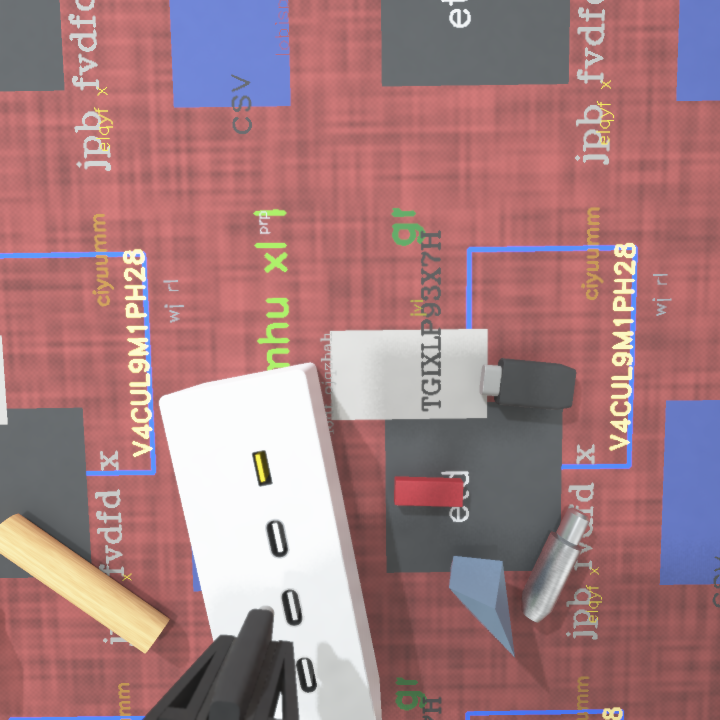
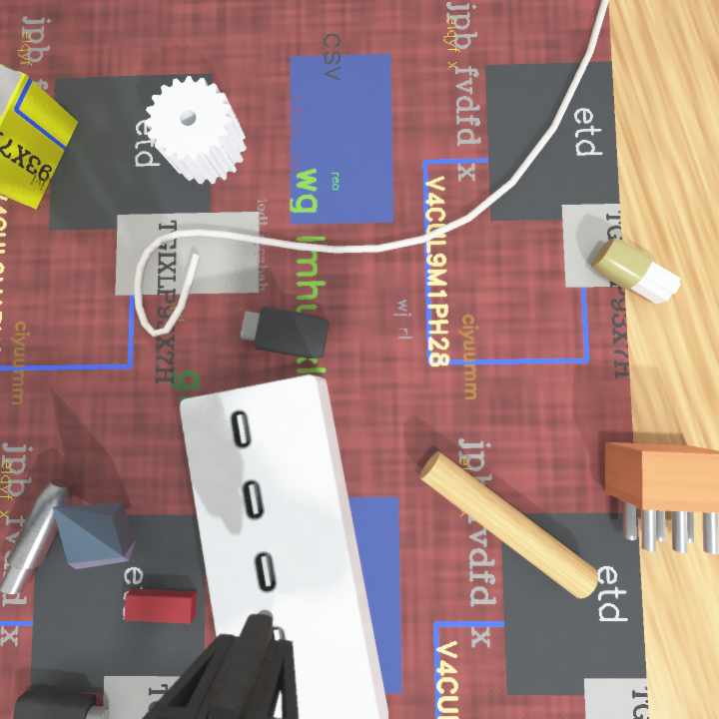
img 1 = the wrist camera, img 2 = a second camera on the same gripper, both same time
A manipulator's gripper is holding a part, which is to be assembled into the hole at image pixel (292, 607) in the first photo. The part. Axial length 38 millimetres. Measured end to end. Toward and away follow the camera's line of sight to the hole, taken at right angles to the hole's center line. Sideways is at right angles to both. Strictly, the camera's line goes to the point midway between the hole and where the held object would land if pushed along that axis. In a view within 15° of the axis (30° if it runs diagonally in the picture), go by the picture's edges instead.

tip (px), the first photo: (264, 625)
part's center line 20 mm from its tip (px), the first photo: (246, 675)
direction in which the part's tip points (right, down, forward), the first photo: [0.01, 0.00, 1.00]
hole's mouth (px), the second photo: (265, 572)
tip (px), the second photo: (264, 630)
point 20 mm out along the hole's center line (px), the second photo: (248, 601)
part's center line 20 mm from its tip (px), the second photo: (245, 681)
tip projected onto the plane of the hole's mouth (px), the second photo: (278, 596)
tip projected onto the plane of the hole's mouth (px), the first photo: (278, 585)
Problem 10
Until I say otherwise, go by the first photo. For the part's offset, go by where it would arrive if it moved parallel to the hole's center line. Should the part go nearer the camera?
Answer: No
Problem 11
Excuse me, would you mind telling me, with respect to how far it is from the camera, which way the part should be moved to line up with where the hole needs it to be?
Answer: Farther from the camera
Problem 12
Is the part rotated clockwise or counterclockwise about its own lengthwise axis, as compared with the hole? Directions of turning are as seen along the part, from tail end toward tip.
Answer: clockwise
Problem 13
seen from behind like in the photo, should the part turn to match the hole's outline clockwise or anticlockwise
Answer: anticlockwise
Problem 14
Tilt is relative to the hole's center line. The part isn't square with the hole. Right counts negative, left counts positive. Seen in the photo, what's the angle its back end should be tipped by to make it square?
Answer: -2°
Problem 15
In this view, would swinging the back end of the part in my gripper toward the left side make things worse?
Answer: Yes
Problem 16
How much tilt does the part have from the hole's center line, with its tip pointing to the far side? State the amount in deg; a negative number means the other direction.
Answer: 3
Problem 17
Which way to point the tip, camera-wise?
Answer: Toward the camera.
